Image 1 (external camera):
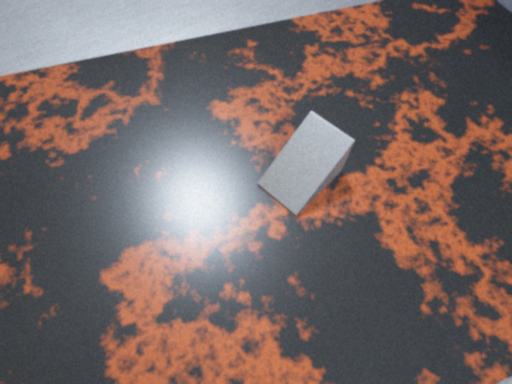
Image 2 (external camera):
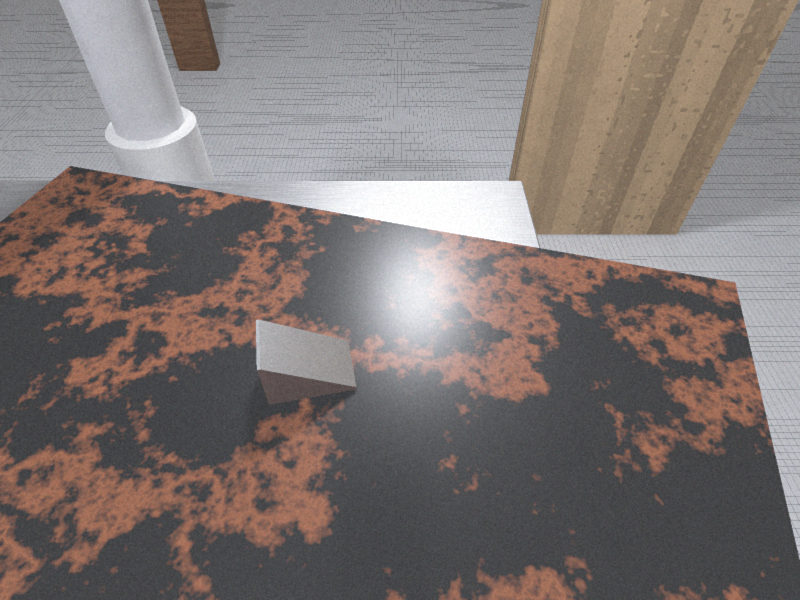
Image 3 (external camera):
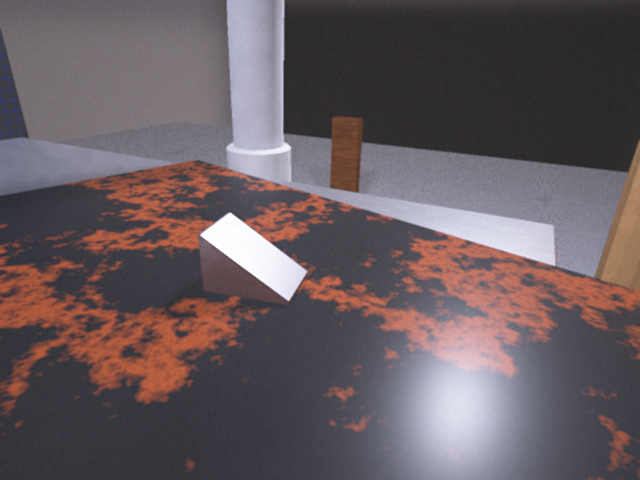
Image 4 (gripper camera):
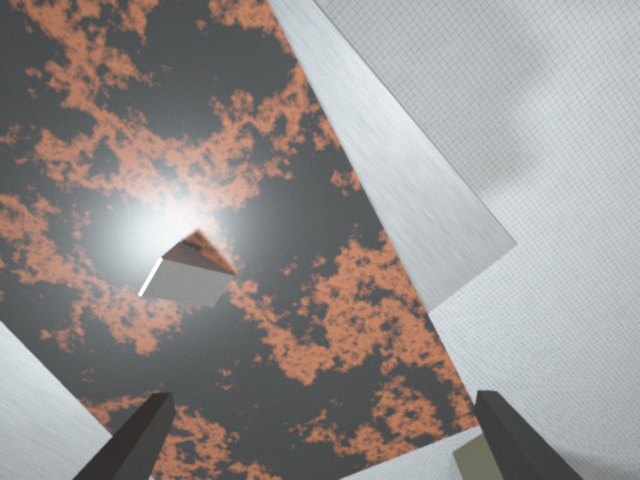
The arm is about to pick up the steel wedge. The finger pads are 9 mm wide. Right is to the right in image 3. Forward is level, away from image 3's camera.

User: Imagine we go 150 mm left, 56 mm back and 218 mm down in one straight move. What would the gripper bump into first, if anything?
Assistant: The table
